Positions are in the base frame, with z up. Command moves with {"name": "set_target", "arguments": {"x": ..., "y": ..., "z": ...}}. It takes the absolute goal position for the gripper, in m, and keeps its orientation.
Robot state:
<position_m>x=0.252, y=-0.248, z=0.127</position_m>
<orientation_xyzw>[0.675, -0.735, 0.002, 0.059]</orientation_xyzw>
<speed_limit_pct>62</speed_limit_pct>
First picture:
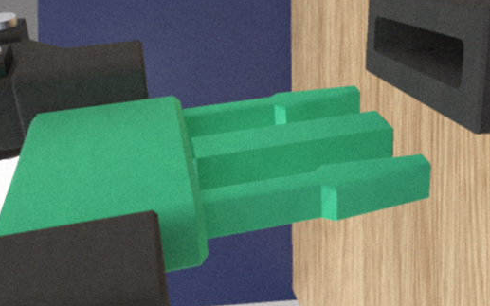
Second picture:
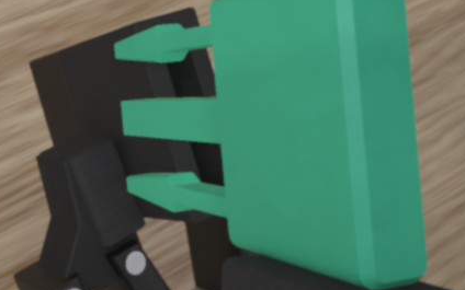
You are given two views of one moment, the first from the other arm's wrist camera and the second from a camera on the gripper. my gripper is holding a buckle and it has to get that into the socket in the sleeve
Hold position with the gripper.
{"name": "set_target", "arguments": {"x": 0.252, "y": -0.248, "z": 0.127}}
